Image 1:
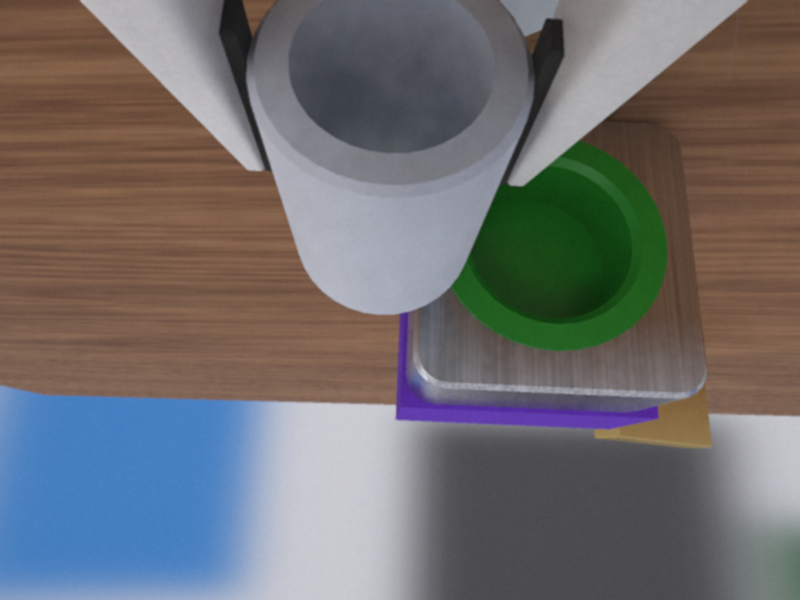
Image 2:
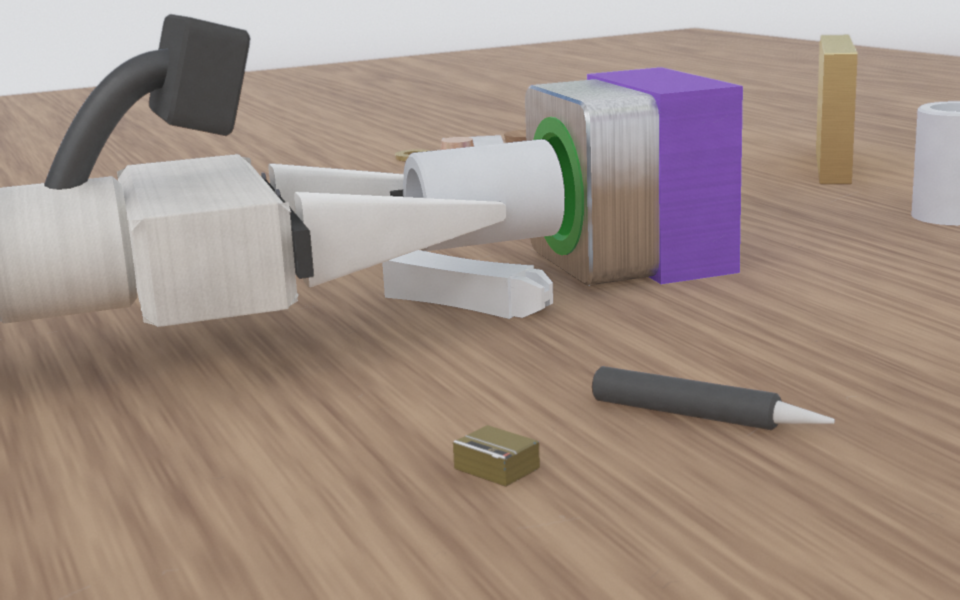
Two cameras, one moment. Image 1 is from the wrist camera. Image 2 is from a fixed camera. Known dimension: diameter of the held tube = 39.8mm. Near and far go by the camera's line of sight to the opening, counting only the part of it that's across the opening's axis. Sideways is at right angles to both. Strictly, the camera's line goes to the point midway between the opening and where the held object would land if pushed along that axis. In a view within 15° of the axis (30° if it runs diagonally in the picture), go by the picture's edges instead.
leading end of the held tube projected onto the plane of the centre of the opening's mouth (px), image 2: [594, 182]
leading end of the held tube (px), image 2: [546, 187]
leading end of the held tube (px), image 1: [383, 231]
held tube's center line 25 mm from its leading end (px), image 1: [386, 176]
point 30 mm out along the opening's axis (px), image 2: [492, 194]
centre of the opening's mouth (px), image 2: [554, 186]
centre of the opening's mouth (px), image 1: [552, 235]
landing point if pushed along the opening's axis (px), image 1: [382, 264]
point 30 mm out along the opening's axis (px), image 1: [592, 182]
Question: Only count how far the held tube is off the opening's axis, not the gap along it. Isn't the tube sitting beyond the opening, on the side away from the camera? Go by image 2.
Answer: No
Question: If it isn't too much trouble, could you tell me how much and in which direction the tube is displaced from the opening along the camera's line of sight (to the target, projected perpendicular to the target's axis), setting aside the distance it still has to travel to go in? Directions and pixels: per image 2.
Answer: 47.0 mm toward the camera
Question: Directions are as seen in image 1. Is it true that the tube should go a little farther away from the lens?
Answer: Yes
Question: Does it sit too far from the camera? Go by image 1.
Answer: No.
